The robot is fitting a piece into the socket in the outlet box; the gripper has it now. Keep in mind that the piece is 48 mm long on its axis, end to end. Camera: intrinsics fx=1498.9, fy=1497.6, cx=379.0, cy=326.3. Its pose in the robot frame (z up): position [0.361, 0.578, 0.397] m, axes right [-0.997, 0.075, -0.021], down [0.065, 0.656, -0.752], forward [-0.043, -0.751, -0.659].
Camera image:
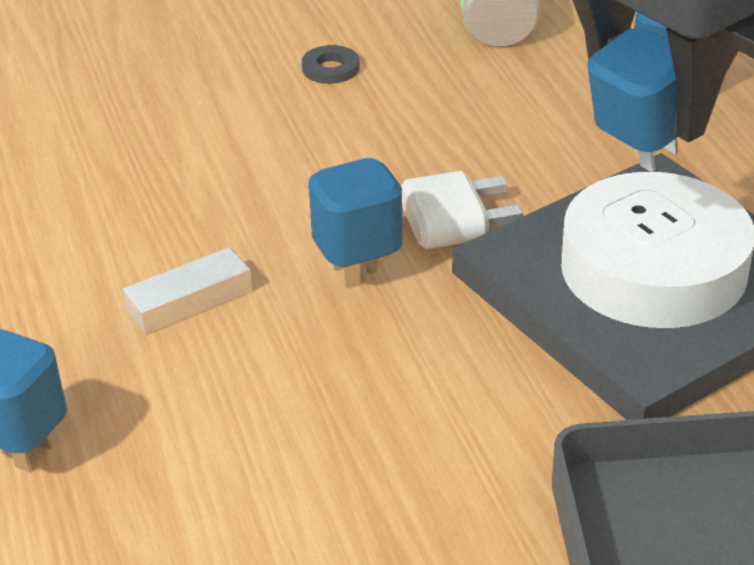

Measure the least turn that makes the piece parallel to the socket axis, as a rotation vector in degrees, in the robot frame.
[6, -11, 0]
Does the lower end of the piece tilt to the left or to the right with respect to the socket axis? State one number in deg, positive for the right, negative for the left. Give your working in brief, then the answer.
Lower end at [649, 153]
30 mm back along its center line: [643, 94]
If it were straight, that would be at [657, 86]
The difference has a component of 12.8 px to the left
At about 2.74 px/mm, that's 12.8 / 2.74 = 4.7 mm
Its tail end leans asin(4.7 / 30) = 9° that way, so its lower end points to the right
Final answer: 9
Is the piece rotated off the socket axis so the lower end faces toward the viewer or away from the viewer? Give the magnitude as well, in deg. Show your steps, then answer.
Lower end at [649, 153]
30 mm back along its center line: [643, 94]
If it were straight, that would be at [657, 86]
The difference has a component of 7.0 px toward the viewer
At about 1.45 px/mm, that's 7.0 / 1.45 = 4.8 mm
Its tail end leans asin(4.8 / 30) = 9° that way, so its lower end points away from the viewer
Final answer: Away, 9 deg
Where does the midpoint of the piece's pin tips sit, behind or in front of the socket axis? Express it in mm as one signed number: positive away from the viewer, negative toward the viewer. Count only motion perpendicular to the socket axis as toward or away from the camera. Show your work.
Lower end at [649, 153], socket at [648, 216]
Gap along the axis ≈ 31.7 mm
Pushed straight in, it lands at [641, 219]
Its miss has a component of 3.9 px toward the viewer
Scale that way ≈ 1.5 px/mm
Offset = 3.9 / 1.5 = 2.6 mm
Final answer: -2.6
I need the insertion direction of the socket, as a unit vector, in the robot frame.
[0.00, 0.00, -1.00]
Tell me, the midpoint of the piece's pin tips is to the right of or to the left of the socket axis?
Left
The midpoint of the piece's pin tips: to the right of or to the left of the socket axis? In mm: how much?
Left, 2.6 mm
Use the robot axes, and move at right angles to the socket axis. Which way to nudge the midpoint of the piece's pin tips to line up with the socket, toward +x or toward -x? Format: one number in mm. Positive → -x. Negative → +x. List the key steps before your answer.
Move to the right ≈ 2.6 mm, along [-0.96, 0.27, 0.00]
Move away from the viewer ≈ 2.6 mm, along [-0.27, -0.96, 0.00]
x: 2.6 × -0.96 + 2.6 × -0.27 = -3.2 mm
Final answer: 3.2
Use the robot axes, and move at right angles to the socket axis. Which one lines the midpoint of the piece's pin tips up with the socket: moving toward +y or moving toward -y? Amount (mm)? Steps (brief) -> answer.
Move to the right ≈ 2.6 mm, along [-0.96, 0.27, 0.00]
Move away from the viewer ≈ 2.6 mm, along [-0.27, -0.96, 0.00]
y: 2.6 × 0.27 + 2.6 × -0.96 = -1.8 mm
Final answer: -y, 1.8 mm
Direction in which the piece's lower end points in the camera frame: [0.21, 0.65, 0.73]
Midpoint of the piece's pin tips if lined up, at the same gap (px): [656, 150]
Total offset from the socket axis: 3.7 mm
